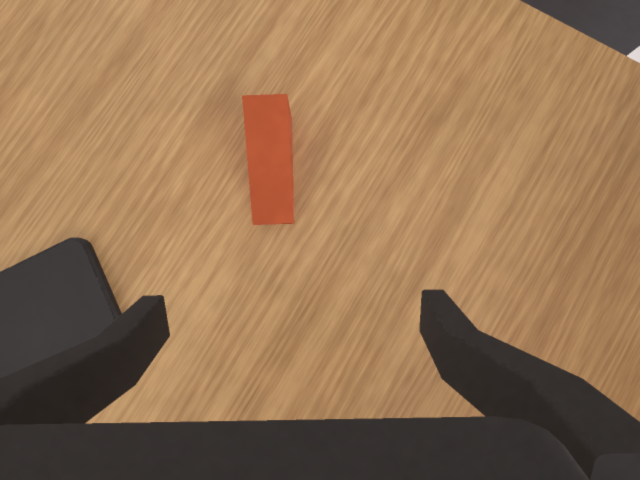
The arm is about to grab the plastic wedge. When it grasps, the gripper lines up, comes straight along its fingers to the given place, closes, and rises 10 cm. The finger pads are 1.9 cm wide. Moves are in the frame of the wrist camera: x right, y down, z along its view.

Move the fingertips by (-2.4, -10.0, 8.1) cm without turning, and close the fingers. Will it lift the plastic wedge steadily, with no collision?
Yes

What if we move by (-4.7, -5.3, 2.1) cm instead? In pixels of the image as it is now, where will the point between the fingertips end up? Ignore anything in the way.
(192, 187)

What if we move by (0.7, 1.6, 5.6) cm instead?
(313, 324)
